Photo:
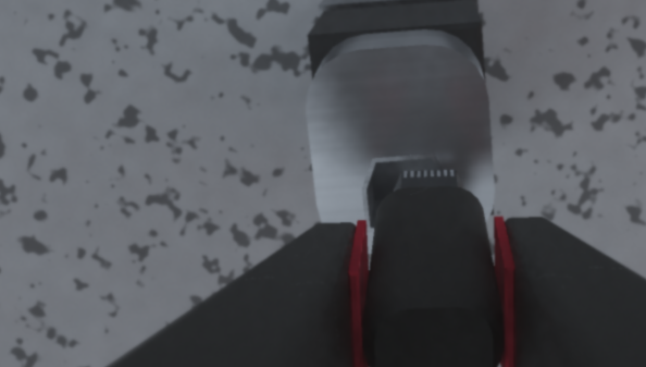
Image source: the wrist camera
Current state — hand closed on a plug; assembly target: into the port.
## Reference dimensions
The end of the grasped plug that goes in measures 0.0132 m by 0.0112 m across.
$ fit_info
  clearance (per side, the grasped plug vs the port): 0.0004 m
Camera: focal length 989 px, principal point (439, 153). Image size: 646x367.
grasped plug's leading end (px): (429, 200)
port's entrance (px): (406, 192)
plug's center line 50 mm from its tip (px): (433, 329)
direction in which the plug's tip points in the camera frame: [-0.02, -0.27, 0.96]
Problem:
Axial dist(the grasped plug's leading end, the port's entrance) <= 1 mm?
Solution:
no
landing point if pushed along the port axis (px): (429, 196)
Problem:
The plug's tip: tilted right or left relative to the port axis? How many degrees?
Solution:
0.0 degrees
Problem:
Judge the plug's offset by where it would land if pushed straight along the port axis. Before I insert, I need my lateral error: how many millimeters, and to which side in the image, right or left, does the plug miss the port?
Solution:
4 mm, right
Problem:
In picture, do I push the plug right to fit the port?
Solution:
No
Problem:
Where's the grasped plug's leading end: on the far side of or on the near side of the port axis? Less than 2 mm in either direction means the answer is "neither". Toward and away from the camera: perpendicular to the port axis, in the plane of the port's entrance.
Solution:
neither
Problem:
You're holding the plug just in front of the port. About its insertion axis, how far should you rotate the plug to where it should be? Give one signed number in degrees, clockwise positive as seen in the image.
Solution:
-2.9°
